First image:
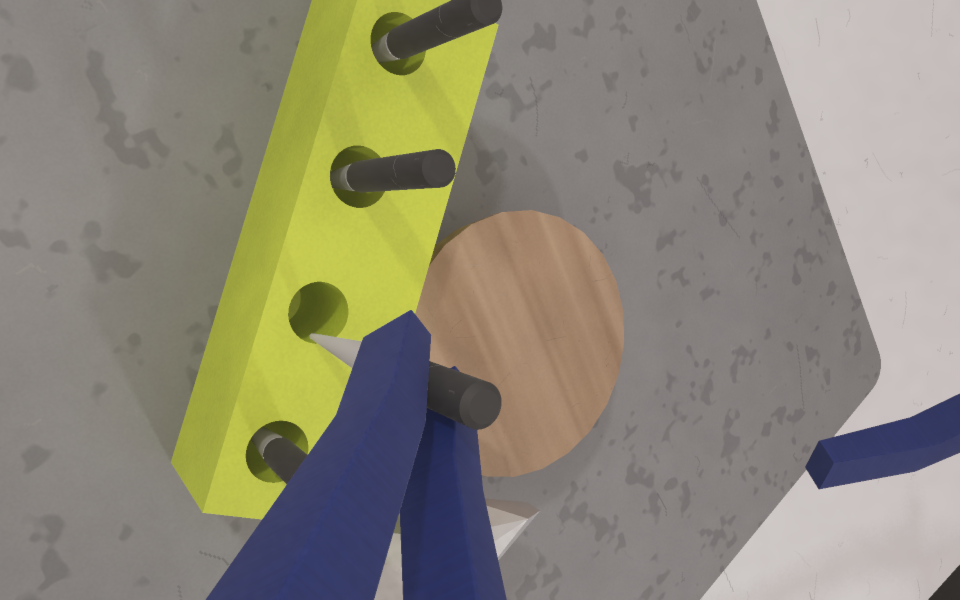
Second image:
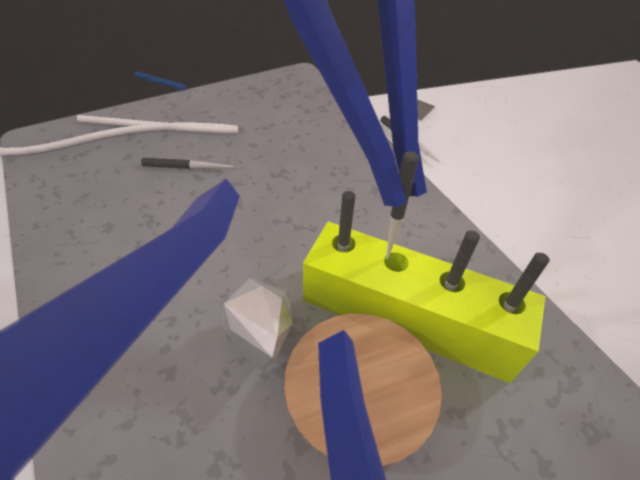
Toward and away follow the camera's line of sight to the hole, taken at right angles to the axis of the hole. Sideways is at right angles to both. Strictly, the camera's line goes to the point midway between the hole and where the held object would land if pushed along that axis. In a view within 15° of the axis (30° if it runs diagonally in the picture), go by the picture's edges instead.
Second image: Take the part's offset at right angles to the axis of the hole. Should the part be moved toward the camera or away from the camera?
toward the camera
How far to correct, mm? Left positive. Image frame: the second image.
-5 mm
